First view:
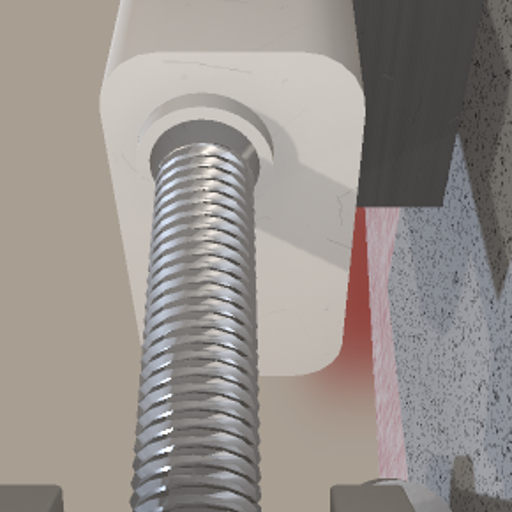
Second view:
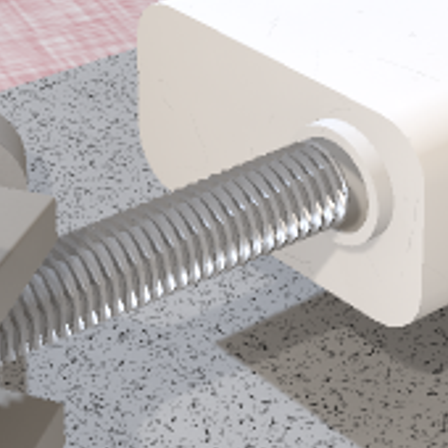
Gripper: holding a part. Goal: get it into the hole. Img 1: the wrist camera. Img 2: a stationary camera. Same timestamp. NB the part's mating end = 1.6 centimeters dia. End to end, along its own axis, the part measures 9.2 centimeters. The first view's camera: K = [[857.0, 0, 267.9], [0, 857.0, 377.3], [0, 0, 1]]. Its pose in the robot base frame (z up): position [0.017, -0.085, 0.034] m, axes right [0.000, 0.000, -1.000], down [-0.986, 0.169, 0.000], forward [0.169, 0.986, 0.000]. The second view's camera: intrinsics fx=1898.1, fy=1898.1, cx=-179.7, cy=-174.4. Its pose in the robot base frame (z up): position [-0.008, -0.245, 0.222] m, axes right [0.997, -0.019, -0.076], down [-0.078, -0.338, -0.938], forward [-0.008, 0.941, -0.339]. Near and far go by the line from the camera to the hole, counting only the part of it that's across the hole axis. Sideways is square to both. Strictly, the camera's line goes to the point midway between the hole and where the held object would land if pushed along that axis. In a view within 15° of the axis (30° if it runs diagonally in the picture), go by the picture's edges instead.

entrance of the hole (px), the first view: (204, 167)
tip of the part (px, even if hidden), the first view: (204, 178)
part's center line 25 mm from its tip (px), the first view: (201, 296)
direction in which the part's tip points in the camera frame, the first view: [-0.03, -0.81, 0.58]
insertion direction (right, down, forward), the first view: [0.00, -0.78, 0.63]
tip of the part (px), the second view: (321, 181)
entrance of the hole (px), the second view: (331, 185)
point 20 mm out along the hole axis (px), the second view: (244, 222)
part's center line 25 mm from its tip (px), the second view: (206, 228)
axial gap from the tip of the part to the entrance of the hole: 0.06 cm
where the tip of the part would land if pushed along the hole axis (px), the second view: (324, 180)
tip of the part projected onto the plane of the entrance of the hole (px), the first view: (204, 175)

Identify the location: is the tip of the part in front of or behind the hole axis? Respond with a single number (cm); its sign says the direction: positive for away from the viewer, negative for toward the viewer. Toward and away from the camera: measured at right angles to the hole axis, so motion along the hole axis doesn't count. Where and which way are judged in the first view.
+0.17

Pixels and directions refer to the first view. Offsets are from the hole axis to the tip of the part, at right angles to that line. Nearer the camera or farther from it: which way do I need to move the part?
Nearer the camera.

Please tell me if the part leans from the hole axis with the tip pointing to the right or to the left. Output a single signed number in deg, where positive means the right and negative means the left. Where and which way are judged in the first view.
-2

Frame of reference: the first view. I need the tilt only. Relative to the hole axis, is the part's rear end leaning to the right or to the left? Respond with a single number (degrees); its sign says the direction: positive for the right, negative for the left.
+2

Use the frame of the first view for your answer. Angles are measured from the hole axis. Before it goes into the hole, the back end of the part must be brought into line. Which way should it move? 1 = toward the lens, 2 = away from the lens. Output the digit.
1

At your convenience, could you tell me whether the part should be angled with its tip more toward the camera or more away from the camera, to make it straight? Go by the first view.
Away
